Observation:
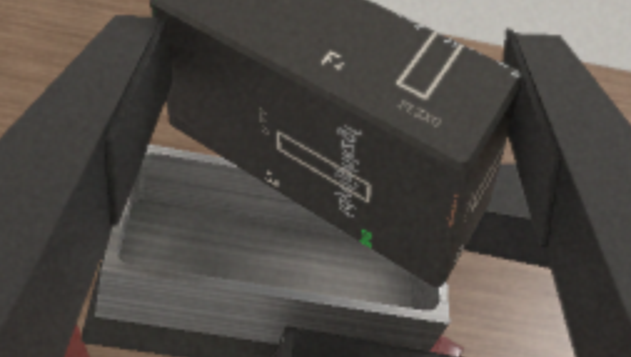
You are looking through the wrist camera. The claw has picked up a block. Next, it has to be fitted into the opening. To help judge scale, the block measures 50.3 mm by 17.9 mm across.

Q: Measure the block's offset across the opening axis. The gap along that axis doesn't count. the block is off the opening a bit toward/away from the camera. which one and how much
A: away, 4.2 mm
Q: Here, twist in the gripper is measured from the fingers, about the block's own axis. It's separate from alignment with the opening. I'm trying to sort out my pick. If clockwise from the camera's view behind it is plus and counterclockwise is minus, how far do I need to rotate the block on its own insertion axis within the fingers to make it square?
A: -31°
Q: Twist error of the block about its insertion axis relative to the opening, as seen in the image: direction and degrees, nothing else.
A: clockwise 31°
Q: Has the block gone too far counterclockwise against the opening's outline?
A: No
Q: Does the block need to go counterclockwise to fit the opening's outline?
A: Yes
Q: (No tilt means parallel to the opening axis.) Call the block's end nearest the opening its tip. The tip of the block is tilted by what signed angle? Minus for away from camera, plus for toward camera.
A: -5°
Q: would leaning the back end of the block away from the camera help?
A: yes
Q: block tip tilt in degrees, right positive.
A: 11
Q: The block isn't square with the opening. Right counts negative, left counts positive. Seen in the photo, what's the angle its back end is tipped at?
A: 11°
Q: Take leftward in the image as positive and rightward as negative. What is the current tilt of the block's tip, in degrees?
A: -11°
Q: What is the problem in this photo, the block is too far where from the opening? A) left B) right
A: B
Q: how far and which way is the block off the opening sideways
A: 1.6 mm right
